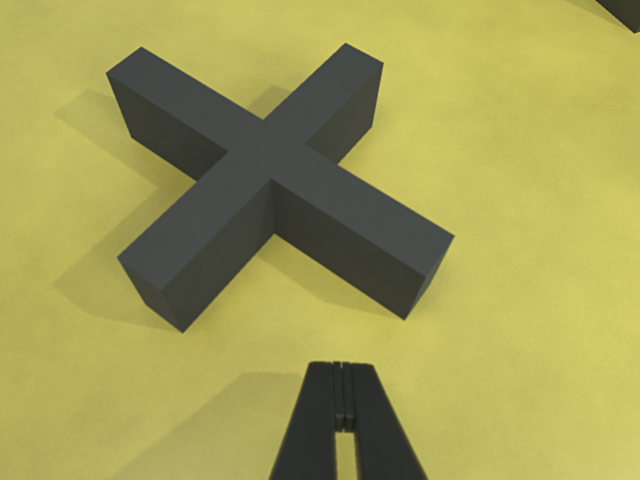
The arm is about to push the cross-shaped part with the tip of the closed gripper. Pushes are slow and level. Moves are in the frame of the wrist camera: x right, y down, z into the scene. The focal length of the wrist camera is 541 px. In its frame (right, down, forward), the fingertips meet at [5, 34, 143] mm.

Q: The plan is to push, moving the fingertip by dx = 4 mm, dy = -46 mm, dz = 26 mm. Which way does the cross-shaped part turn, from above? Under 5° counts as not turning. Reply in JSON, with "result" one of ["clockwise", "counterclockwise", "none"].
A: {"result": "counterclockwise"}
